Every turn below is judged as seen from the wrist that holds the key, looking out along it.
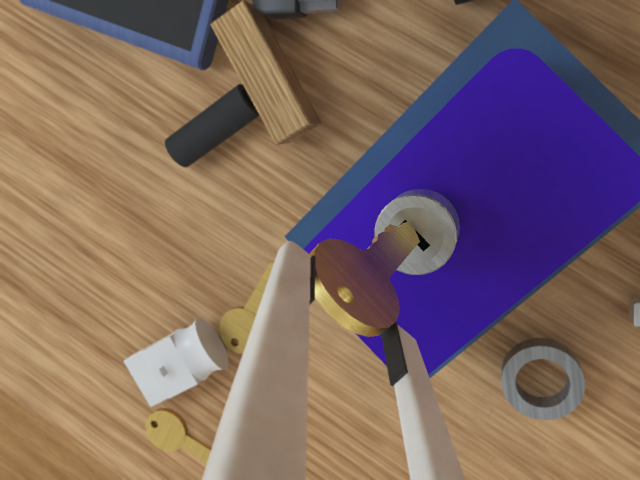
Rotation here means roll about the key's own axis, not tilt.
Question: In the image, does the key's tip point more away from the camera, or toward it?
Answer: away
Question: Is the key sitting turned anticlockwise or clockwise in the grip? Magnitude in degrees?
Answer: 4° anticlockwise
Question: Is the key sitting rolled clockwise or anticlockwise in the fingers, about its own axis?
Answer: anticlockwise
